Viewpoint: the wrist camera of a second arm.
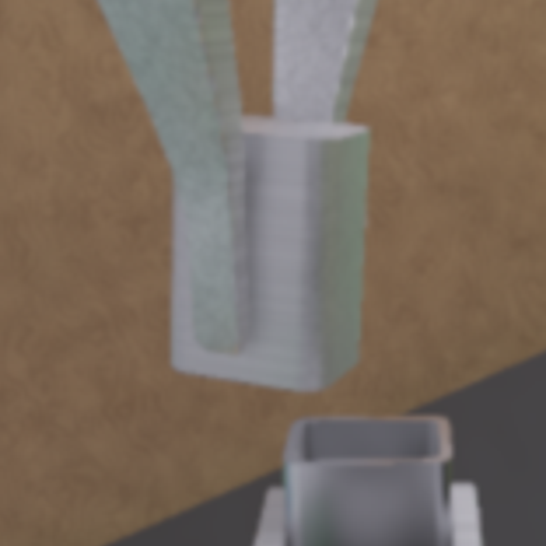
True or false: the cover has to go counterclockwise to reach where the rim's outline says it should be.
True.
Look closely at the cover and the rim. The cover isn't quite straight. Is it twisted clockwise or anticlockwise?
clockwise
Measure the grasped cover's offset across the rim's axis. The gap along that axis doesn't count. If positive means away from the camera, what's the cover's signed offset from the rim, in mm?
+26.2 mm
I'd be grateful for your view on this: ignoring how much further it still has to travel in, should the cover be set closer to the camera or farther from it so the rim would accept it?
closer
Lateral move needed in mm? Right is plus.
12.8 mm
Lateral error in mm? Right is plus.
-12.8 mm
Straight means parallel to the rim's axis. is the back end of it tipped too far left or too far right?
right
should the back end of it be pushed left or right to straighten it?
left
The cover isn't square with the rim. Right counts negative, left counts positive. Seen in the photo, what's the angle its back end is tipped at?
-4°
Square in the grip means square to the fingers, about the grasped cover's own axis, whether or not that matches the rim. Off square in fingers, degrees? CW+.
-8°
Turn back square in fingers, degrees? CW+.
+8°
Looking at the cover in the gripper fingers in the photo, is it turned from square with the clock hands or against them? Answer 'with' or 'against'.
against
